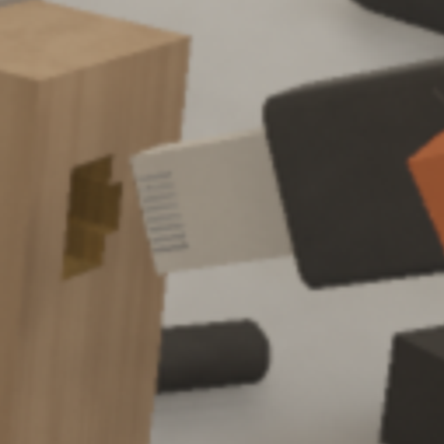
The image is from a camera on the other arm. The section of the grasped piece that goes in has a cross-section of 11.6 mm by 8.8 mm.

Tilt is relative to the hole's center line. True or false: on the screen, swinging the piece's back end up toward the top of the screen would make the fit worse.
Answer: True
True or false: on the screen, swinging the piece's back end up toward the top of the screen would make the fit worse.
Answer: True
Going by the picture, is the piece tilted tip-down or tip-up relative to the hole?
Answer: tip-down
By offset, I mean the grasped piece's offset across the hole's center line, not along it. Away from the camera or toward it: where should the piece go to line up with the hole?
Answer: Away from it
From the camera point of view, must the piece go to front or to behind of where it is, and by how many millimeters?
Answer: To behind, 1.3 mm
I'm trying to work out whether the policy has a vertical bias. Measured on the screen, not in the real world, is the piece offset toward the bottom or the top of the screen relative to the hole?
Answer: Top
